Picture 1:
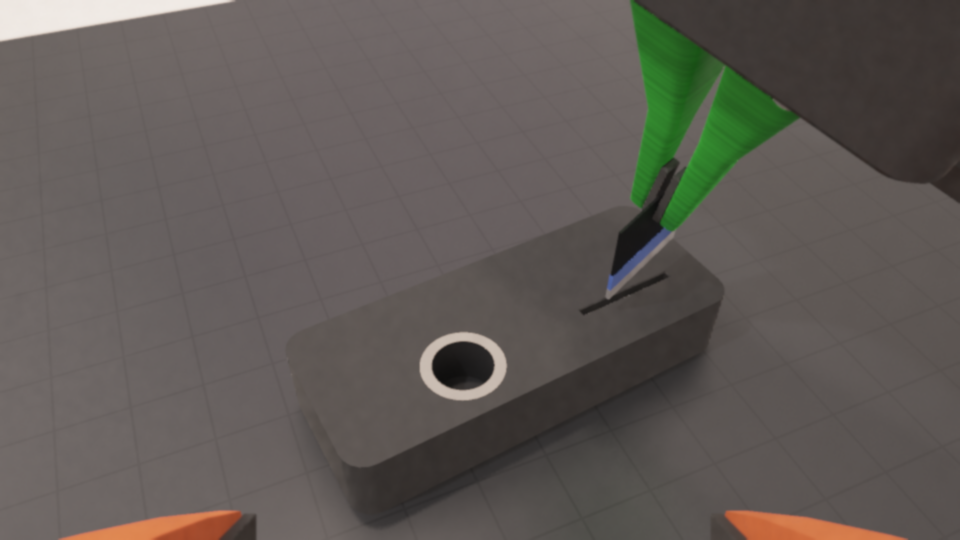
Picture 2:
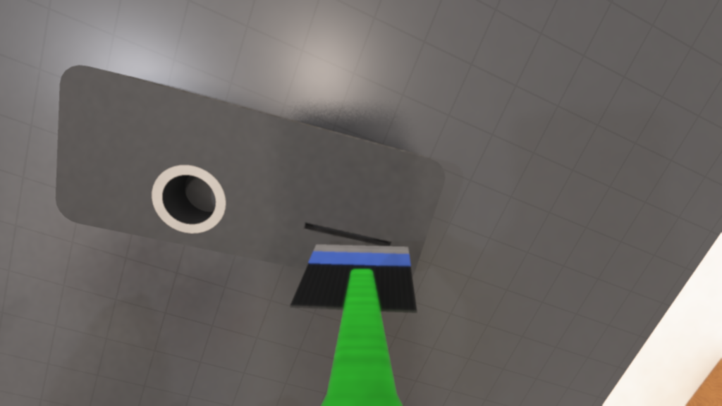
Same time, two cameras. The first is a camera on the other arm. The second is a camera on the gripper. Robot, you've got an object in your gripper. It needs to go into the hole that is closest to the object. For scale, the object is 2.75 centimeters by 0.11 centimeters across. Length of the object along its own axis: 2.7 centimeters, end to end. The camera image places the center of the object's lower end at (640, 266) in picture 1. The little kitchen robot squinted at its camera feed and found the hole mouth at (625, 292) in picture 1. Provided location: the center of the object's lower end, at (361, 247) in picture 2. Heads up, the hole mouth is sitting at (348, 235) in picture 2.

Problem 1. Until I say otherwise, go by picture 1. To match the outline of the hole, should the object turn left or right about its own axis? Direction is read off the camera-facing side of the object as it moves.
Left

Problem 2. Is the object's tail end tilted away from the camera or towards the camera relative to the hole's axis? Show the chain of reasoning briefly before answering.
If it were straight, the object would be seen about 47° from end-on
It's seen about 37° from end-on
Its tail end leans 47 - 37 = 10° towards the camera, so its leading end points away from the camera
Answer: Towards

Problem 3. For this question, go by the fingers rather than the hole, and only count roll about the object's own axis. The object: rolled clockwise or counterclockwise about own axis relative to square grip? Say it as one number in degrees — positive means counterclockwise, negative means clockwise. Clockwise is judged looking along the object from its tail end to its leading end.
1

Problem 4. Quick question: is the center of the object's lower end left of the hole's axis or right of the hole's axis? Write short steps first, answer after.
Leading end at (640, 266), hole at (625, 292)
Gap along the axis ≈ 7.8 mm
Pushed straight in, it lands at (636, 287)
Its miss has a component of 9.5 px right
Scale that way ≈ 3.83 px/mm
Offset = 9.5 / 3.83 = 2.5 mm
Answer: Right

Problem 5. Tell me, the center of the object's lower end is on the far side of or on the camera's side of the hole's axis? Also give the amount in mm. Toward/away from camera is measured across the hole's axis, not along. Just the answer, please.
Far side, 2.7 mm
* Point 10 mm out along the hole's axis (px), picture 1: (630, 265)
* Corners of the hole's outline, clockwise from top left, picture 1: (579, 309), (664, 271), (669, 276), (583, 314)
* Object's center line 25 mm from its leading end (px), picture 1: (655, 204)
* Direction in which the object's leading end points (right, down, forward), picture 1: [0.02, 0.58, 0.82]
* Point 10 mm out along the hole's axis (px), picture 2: (350, 247)
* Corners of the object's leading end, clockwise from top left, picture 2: (316, 244), (407, 246), (407, 250), (316, 247)
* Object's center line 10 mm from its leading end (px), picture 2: (358, 265)
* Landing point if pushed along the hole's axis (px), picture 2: (359, 237)

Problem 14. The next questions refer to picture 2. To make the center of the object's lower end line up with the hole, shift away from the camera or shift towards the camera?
Towards
